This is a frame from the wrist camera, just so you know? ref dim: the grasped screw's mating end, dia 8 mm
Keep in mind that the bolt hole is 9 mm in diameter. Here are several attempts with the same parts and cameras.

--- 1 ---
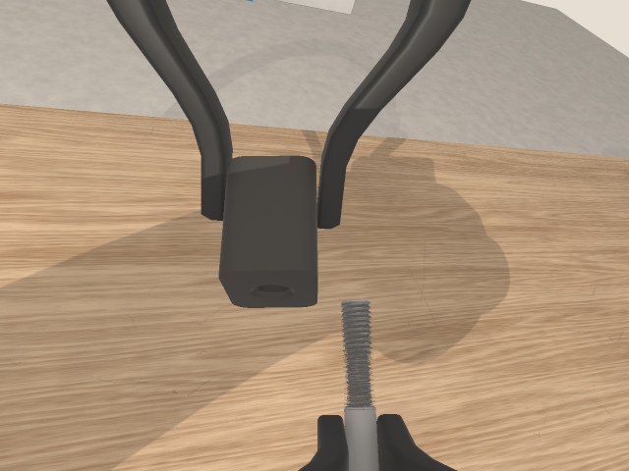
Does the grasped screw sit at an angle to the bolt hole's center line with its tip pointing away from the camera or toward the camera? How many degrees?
Toward, 8 degrees
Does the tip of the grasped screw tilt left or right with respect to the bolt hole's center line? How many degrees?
0 degrees
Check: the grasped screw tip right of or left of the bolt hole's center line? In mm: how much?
Right, 22.1 mm
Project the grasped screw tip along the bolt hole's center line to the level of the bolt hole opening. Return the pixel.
(355, 289)

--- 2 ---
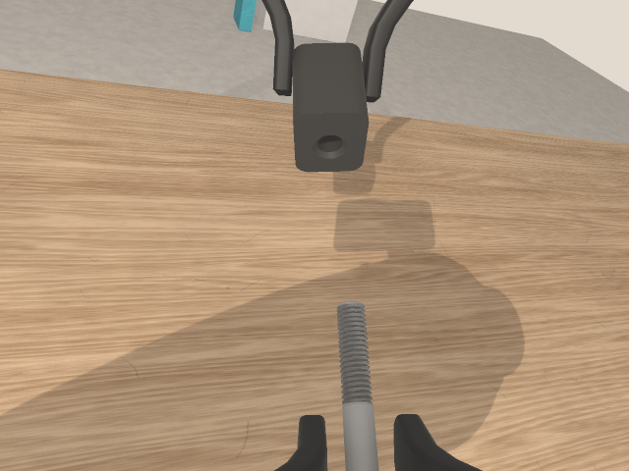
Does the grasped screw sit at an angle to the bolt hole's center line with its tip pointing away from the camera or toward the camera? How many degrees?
0 degrees
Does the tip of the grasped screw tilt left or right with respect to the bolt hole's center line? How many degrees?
0 degrees
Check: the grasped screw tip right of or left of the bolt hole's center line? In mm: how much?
Right, 3.0 mm
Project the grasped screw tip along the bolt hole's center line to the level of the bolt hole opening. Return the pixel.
(338, 142)

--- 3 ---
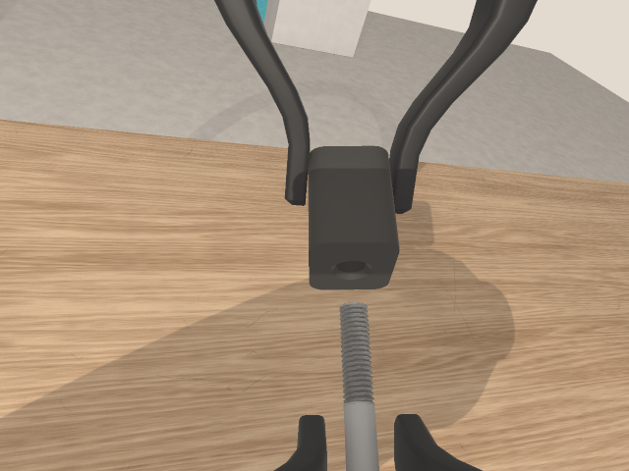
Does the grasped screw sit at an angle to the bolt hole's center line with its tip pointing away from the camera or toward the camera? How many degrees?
0 degrees
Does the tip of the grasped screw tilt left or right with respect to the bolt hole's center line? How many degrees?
0 degrees
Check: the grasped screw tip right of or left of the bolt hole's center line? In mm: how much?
0.0 mm
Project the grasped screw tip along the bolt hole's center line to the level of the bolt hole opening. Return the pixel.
(351, 270)

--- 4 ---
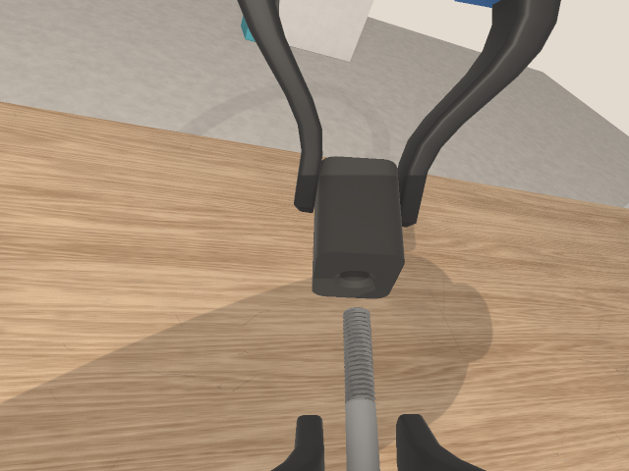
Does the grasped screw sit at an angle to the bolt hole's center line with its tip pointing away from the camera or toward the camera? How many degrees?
Away, 9 degrees
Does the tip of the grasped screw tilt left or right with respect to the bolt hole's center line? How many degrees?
Left, 1 degree
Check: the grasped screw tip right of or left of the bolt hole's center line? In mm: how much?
Right, 0.3 mm
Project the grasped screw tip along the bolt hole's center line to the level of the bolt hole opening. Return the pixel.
(355, 281)

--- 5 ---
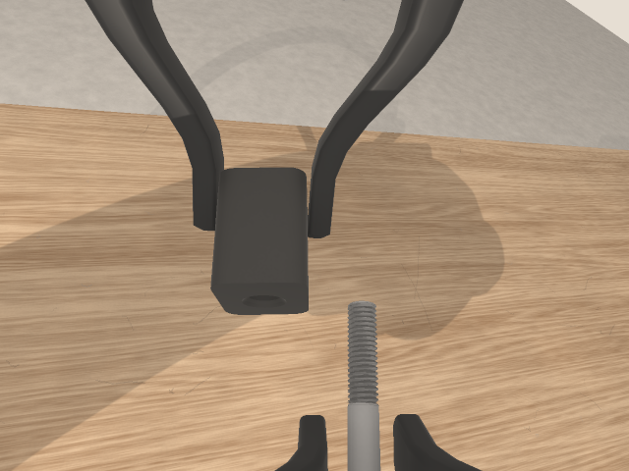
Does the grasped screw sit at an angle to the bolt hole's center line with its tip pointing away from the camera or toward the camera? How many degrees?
Away, 3 degrees
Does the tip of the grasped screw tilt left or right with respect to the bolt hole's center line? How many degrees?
Right, 3 degrees
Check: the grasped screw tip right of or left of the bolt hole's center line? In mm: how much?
Right, 26.8 mm
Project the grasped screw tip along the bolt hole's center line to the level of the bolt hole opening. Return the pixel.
(361, 300)

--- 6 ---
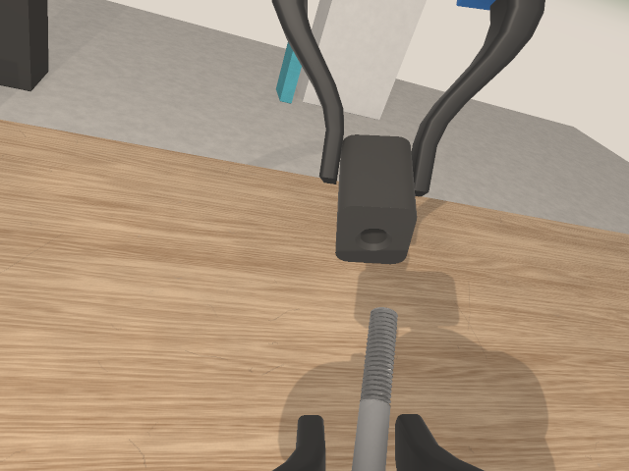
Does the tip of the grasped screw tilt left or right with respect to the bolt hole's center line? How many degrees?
Right, 6 degrees
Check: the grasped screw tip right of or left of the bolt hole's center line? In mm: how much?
Right, 2.7 mm
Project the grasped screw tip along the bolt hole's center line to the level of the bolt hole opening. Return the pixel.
(381, 233)

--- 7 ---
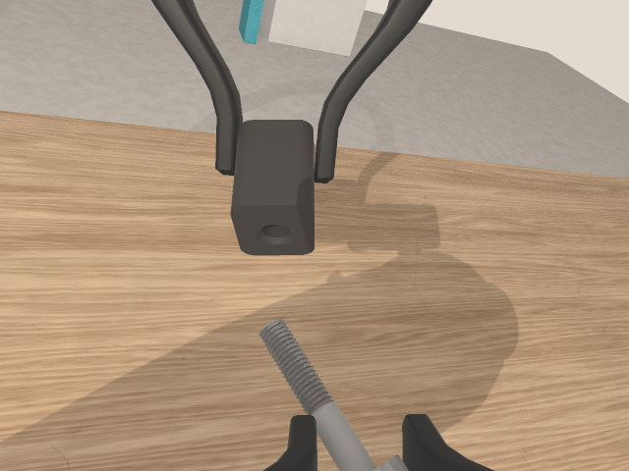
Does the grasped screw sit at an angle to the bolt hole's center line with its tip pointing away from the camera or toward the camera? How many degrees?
Away, 7 degrees
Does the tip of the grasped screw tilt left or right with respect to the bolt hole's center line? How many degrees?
Left, 31 degrees
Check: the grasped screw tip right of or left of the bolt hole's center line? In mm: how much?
Left, 0.3 mm
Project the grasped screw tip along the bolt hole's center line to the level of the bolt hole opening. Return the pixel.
(274, 231)

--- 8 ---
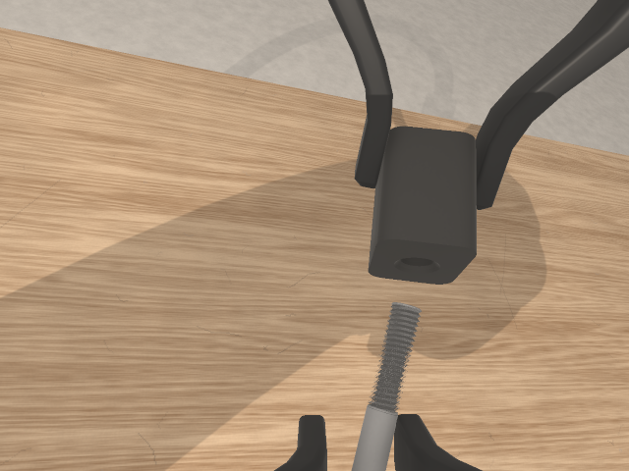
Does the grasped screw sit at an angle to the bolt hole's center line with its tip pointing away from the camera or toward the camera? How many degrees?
Toward, 7 degrees
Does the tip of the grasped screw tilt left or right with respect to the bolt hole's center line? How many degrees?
Right, 10 degrees
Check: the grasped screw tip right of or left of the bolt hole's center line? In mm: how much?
Left, 2.1 mm
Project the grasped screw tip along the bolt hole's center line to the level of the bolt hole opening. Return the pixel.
(409, 263)
